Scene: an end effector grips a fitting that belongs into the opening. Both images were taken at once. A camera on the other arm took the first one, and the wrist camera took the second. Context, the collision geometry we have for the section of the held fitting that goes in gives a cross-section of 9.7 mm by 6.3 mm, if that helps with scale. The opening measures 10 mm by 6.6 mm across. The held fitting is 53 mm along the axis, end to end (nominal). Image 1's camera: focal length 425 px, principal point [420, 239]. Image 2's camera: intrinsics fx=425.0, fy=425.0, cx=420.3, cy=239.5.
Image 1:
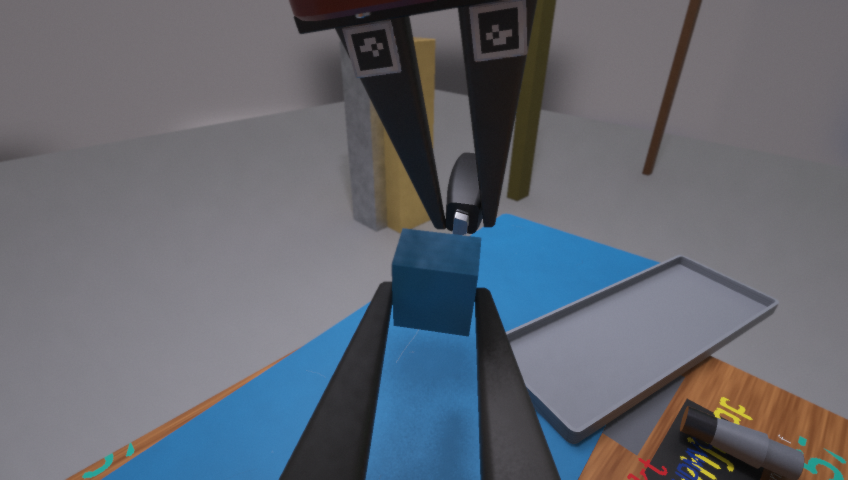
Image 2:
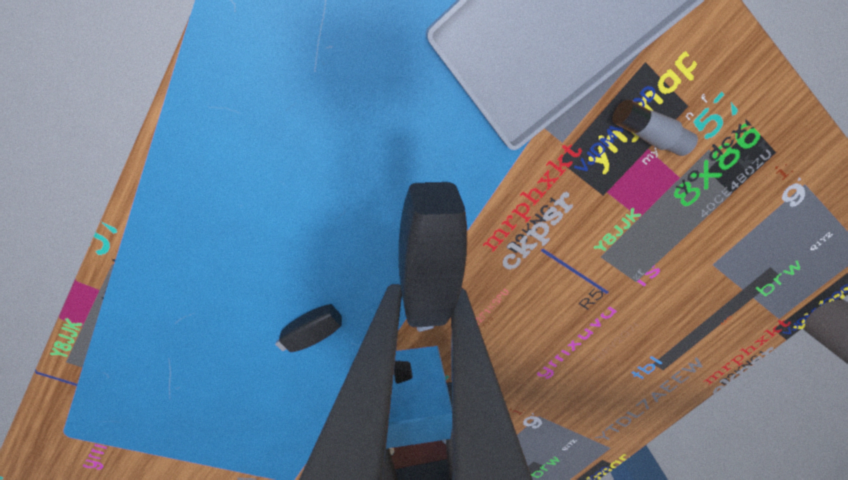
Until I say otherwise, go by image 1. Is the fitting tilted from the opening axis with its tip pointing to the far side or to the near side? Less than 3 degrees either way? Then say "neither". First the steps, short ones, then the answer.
Tip at [460, 227]
50 mm back along its center line: [472, 169]
If it were straight, that would be at [468, 167]
The difference has a component of 1.1 px to the far side
At about 1.68 px/mm, that's 1.1 / 1.68 = 0.7 mm
Its rear end leans asin(0.7 / 50) = 1° that way, so its tip points to the near side
Answer: neither
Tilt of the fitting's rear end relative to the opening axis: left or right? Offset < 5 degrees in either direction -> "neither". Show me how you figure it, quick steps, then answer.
Tip at [460, 227]
50 mm back along its center line: [472, 169]
If it were straight, that would be at [468, 167]
The difference has a component of 4.0 px right
At about 1.93 px/mm, that's 4.0 / 1.93 = 2.1 mm
Its rear end leans asin(2.1 / 50) = 2° that way, so its tip points left
Answer: neither
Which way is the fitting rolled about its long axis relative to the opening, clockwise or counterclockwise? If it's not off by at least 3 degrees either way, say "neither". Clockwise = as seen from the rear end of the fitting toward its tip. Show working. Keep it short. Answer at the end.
Across its tip, its midline runs from [453, 226] to [467, 228]
Matched to the opening, that would run from [453, 226] to [467, 228]
So it's rolled about 0°
Answer: neither
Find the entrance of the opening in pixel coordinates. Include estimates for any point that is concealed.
[432, 272]
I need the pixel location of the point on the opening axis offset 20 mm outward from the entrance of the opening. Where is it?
[439, 239]
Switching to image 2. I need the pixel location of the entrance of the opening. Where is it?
[402, 371]
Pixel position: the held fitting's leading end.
[424, 320]
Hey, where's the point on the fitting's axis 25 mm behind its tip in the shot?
[429, 269]
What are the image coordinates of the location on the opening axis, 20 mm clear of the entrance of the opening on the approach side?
[402, 340]
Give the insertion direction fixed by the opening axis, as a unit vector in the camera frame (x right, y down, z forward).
[-0.02, 0.76, 0.65]
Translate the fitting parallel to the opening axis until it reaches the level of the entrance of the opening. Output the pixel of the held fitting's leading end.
[422, 367]
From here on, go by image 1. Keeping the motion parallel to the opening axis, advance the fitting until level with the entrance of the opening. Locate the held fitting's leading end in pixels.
[453, 276]
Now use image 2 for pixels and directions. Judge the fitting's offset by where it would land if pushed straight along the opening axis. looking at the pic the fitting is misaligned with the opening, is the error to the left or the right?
to the right
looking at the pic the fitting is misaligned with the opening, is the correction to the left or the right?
to the left
